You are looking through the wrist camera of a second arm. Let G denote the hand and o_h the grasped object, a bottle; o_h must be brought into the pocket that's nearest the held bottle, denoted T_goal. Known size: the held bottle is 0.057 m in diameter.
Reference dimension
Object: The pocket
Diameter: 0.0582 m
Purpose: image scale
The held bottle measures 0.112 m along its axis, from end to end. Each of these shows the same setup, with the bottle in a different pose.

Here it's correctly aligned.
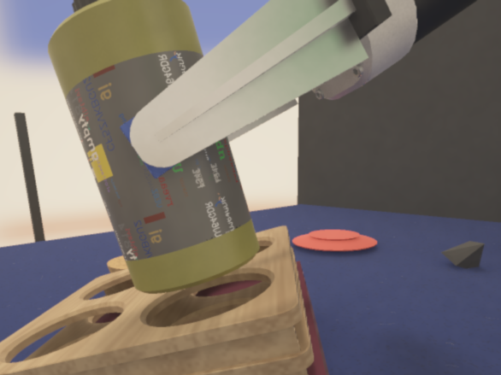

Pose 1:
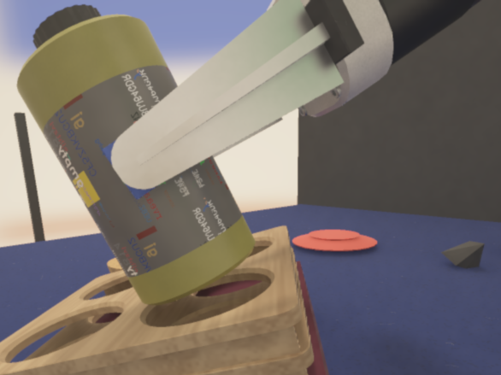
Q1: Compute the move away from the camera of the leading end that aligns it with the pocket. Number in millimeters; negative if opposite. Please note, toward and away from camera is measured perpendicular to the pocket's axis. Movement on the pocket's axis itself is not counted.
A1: -2.6
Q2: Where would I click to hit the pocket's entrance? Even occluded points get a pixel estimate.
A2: (206, 293)

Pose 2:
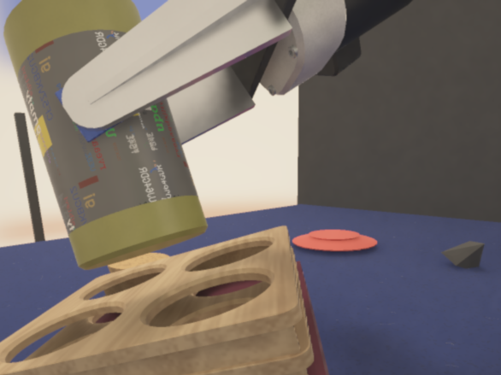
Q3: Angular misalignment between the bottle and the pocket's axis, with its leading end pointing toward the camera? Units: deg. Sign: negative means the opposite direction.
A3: 10
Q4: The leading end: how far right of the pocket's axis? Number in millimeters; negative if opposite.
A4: -18.7
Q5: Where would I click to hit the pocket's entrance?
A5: (206, 293)

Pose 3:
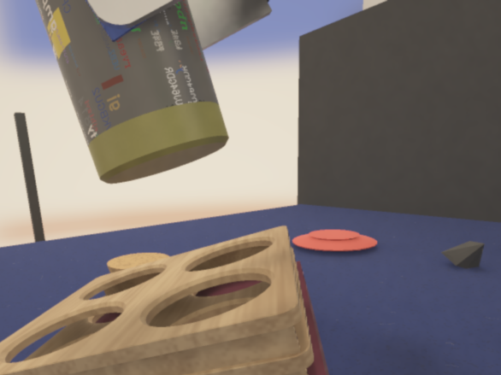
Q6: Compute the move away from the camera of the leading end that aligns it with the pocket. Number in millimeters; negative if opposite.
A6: -3.3
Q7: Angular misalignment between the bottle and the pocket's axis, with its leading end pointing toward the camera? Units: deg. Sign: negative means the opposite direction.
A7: 3
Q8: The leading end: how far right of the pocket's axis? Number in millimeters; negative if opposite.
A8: 1.2
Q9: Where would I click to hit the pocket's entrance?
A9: (206, 293)
